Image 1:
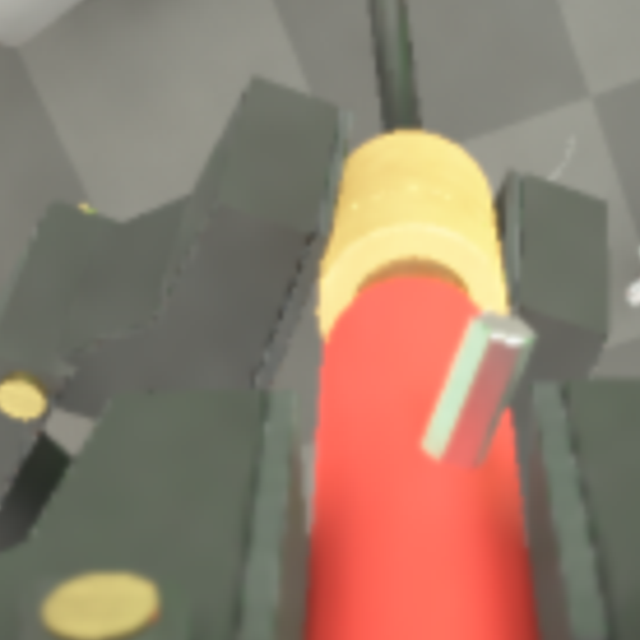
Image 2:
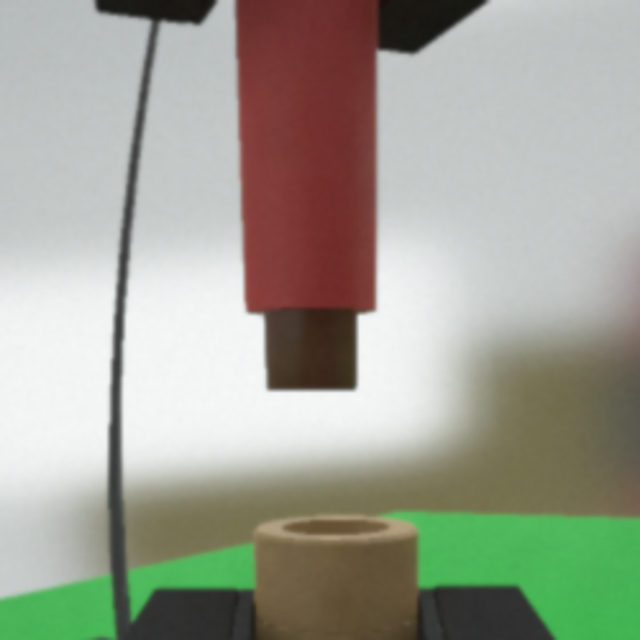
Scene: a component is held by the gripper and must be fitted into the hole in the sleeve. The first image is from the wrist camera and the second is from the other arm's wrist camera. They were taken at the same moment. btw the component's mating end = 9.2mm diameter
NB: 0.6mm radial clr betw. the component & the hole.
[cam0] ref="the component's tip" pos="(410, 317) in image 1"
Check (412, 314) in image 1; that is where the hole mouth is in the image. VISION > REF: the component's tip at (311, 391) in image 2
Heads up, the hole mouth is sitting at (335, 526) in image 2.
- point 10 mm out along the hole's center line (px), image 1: (414, 366)
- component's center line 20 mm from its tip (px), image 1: (415, 443)
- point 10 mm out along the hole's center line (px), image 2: (334, 420)
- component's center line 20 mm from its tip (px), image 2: (308, 169)
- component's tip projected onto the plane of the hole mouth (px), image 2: (313, 519)
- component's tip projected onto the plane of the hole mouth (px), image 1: (408, 253)
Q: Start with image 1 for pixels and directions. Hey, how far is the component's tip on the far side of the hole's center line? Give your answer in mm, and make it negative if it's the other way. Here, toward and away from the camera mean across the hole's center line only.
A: -5
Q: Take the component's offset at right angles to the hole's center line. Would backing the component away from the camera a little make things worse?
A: No
